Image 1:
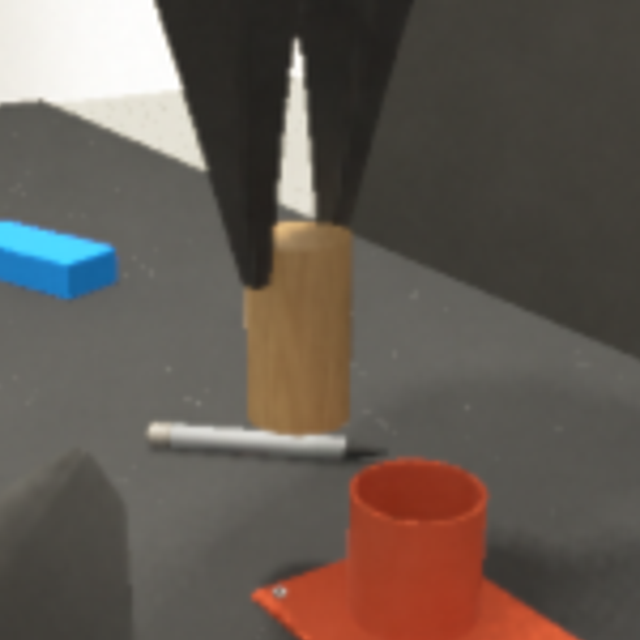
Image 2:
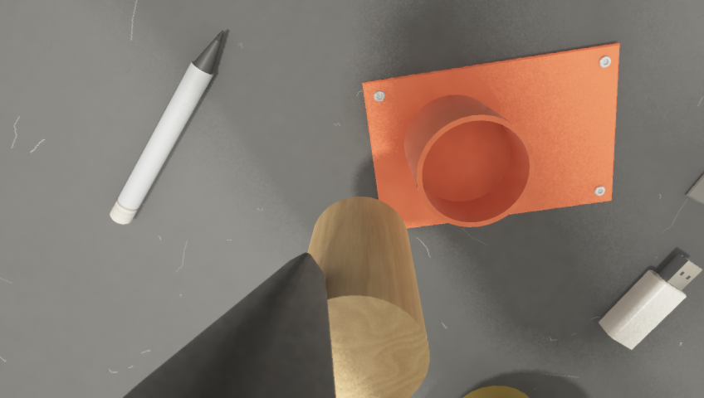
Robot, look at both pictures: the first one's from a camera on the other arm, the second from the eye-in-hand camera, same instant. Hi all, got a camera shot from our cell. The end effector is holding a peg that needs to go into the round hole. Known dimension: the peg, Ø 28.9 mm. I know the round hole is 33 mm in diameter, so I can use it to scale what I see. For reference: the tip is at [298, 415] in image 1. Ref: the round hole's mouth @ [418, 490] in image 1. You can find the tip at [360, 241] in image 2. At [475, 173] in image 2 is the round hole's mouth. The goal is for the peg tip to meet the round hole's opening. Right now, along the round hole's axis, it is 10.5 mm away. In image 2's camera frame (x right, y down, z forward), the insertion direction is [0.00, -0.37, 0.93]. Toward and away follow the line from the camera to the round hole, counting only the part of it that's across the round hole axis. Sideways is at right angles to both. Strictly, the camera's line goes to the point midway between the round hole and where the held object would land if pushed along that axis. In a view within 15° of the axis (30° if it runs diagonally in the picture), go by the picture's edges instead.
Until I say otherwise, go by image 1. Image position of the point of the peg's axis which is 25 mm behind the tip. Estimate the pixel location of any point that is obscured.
[298, 332]
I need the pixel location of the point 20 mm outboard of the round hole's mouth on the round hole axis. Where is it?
[421, 422]
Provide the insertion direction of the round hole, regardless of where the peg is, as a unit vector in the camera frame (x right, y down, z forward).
[0.02, 0.93, 0.37]
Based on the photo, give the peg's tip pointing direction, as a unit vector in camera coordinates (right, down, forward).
[0.02, 0.94, 0.34]
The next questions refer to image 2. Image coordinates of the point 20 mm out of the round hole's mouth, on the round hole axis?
[493, 197]
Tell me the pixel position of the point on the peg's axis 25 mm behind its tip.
[358, 285]
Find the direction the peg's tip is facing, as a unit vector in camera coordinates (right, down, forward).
[0.03, -0.36, 0.93]
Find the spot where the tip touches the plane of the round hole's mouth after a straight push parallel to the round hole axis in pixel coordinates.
[359, 226]
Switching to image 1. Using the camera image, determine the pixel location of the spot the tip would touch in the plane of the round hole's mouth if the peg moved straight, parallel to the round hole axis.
[298, 448]
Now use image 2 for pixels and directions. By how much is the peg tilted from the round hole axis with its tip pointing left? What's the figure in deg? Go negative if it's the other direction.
-1
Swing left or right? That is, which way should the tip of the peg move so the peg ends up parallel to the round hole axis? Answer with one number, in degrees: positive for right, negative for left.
-1
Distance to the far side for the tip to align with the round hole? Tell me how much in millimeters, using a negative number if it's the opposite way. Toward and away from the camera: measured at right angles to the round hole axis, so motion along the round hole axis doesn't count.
-5
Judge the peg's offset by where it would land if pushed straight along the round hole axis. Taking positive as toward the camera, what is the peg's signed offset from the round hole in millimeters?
-5 mm
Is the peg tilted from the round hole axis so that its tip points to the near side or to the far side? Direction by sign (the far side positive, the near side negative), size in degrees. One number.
1
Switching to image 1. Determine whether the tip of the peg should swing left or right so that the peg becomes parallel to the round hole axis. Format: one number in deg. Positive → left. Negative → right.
0
